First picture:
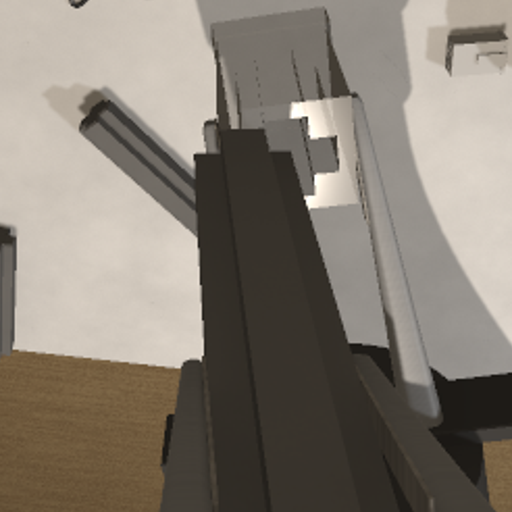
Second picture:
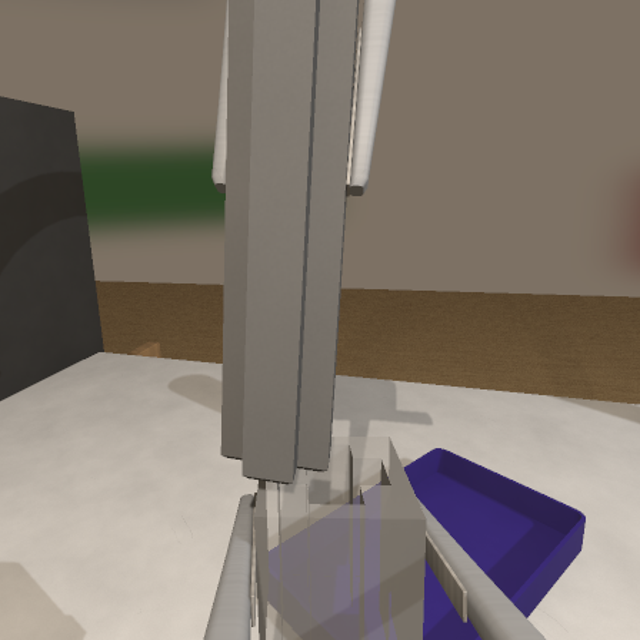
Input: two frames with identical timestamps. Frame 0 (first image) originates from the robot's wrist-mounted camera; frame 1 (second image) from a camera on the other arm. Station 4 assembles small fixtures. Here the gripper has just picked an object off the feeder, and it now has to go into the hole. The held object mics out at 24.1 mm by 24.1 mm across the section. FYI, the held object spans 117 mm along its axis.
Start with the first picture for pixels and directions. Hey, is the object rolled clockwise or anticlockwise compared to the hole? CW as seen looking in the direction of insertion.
Clockwise

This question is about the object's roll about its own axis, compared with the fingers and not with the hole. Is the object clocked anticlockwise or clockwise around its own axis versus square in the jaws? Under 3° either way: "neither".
neither

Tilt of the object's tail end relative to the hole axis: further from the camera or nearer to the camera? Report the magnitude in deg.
0°

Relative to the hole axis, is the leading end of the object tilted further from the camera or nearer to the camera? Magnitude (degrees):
0°

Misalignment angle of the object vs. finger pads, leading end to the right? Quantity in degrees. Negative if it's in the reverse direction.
0

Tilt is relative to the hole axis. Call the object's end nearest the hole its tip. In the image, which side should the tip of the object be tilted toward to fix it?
Right

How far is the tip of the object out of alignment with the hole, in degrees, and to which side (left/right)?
4 degrees, left
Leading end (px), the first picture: (241, 167)
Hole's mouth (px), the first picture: (289, 159)
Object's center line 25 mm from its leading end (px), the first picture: (252, 231)
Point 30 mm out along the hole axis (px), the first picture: (303, 238)
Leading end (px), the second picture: (277, 455)
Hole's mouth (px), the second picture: (331, 470)
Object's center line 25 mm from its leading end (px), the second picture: (281, 352)
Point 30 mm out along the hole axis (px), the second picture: (330, 344)
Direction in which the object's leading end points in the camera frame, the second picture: [-0.03, 0.98, 0.17]
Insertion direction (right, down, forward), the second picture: [0.04, 0.98, 0.17]
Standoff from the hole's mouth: 2.9 mm
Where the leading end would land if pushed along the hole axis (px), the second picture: (277, 467)
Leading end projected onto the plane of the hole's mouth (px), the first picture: (241, 160)
